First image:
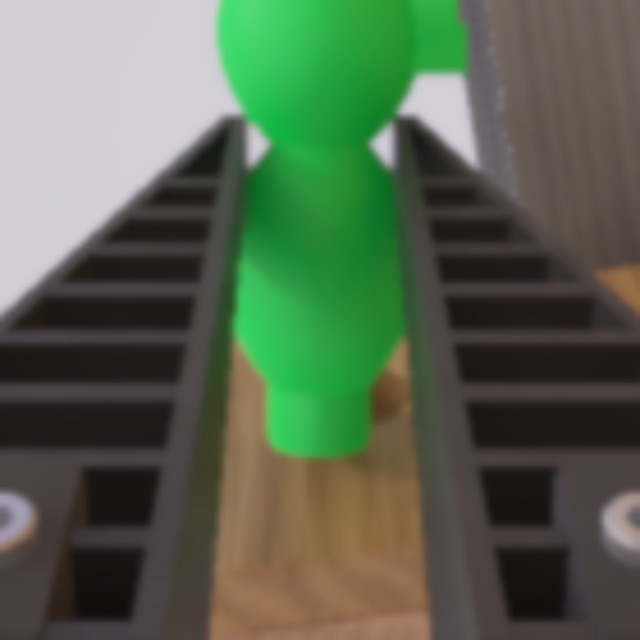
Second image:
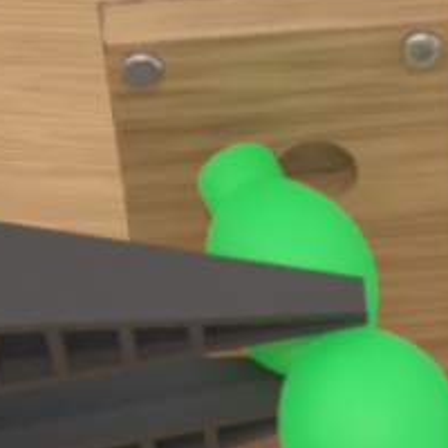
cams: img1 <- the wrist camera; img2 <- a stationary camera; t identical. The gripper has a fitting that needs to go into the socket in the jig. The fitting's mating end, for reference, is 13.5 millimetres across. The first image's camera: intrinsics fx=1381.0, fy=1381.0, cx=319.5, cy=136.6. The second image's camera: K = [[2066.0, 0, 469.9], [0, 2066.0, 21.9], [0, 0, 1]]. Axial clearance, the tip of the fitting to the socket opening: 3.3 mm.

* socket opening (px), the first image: [361, 396]
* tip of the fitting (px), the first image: [319, 441]
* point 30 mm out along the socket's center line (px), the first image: [324, 212]
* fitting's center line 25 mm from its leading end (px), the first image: [319, 255]
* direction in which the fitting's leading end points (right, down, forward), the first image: [0.00, 1.00, 0.08]
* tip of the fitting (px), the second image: [234, 169]
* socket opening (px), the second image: [315, 174]
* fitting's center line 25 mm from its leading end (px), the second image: [294, 282]
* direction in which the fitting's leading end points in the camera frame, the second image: [-0.45, -0.68, 0.58]
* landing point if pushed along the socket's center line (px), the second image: [233, 156]
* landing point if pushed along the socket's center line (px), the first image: [323, 461]

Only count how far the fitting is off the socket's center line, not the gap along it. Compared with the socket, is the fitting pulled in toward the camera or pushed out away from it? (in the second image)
Pulled in

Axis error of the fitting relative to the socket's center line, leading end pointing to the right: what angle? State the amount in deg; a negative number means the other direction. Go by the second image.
-20

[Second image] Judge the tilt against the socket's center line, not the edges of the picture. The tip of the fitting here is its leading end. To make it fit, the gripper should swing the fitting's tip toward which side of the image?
Right

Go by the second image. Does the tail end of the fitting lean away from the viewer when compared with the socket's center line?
yes

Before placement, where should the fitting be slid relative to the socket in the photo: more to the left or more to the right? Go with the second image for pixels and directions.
It should be slid more to the right.

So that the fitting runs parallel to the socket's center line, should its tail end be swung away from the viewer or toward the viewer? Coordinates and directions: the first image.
toward

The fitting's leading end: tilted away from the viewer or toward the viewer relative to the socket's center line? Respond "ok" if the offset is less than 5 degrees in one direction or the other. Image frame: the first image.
toward
